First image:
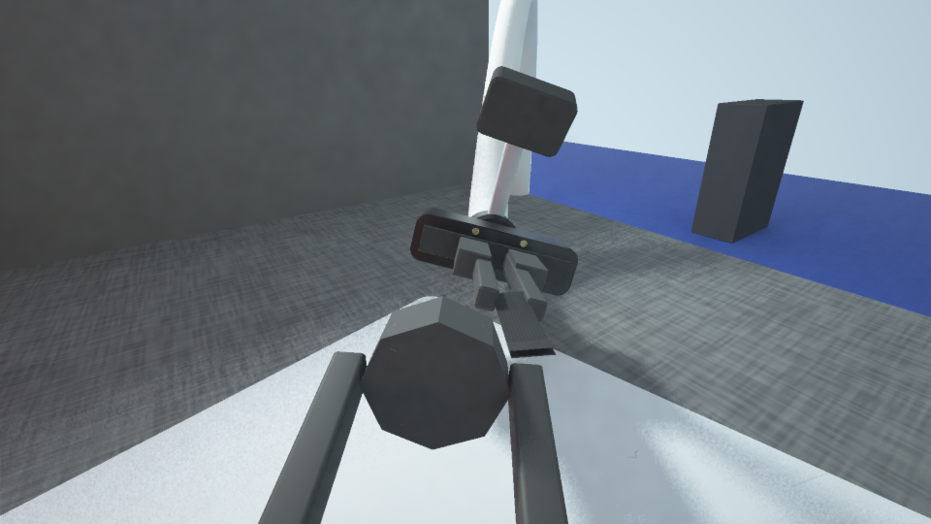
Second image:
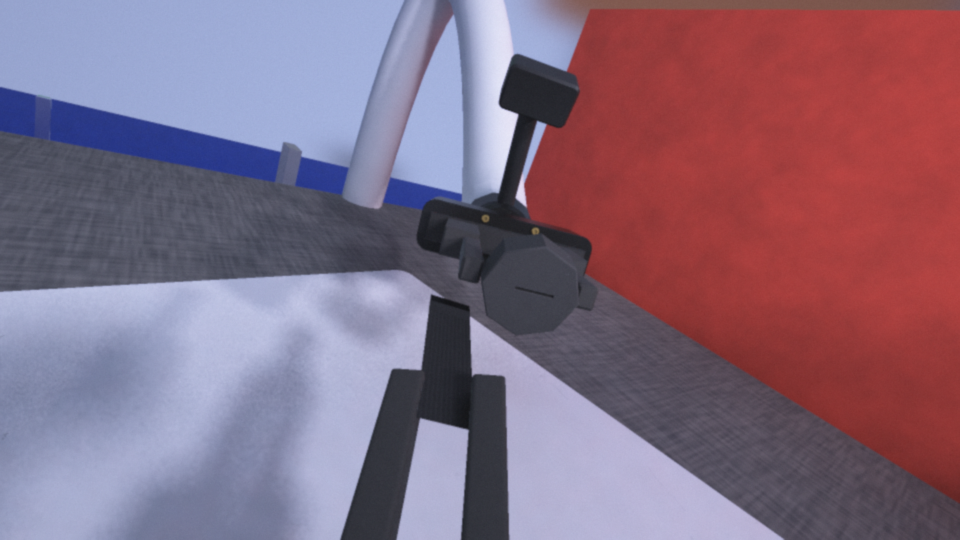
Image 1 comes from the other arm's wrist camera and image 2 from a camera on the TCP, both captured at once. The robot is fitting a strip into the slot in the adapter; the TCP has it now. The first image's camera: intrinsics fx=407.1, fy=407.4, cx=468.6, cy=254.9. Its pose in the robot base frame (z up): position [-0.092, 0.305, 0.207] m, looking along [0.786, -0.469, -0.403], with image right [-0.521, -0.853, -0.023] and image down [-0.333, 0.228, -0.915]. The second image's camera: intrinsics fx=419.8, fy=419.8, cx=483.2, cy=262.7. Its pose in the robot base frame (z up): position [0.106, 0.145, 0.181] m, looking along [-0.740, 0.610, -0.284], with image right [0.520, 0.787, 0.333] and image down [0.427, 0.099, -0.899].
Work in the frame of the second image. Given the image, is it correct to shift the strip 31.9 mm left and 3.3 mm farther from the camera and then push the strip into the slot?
No. That move goes the wrong way. Swing the strip's rear end 3 degrees left and 4 degrees closer to the camera, pivoting on its tip. Roll it 7 degrees counterclockwise, as seen from its rear end. Shift the strip 31.9 mm right and 3.3 mm farther from the camera. Then slide it straight in.

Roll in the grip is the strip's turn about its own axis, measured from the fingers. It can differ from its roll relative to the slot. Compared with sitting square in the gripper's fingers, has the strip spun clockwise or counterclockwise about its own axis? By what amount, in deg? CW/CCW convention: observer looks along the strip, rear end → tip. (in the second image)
18 degrees clockwise
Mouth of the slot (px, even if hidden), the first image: x=436, y=353
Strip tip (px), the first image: x=533, y=356
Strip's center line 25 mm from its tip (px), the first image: x=519, y=323
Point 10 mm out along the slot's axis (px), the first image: x=439, y=336
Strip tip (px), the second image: x=450, y=300
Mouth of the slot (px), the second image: x=534, y=292
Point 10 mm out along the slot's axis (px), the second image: x=536, y=304
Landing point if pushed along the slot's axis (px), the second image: x=452, y=287
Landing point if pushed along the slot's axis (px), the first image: x=538, y=377
